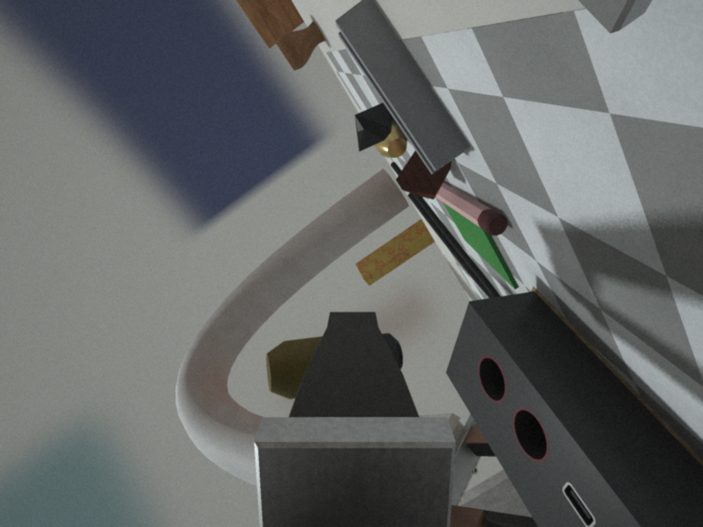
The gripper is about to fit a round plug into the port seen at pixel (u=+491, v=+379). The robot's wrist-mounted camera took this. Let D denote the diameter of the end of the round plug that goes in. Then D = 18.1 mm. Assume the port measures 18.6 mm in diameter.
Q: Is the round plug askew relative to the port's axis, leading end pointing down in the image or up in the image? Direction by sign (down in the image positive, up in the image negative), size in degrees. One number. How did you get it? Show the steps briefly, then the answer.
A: Leading end at [396, 354]
50 mm back along its center line: [274, 371]
If it were straight, that would be at [275, 376]
The difference has a component of 5.4 px up in the image
At about 2.7 px/mm, that's 5.4 / 2.7 = 2.0 mm
Its tail end leans asin(2.0 / 50) = 2° that way, so its leading end points down in the image
Final answer: 2
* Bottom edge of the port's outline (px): [497, 400]
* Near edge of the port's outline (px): [503, 377]
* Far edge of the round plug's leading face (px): [391, 356]
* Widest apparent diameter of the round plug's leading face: 31 px
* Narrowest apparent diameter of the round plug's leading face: 11 px
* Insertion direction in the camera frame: [0.95, -0.11, 0.29]
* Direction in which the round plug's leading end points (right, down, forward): [0.96, -0.08, 0.28]
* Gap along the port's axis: 42.6 mm
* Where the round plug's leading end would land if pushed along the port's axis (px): [486, 337]
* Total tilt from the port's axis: 2°
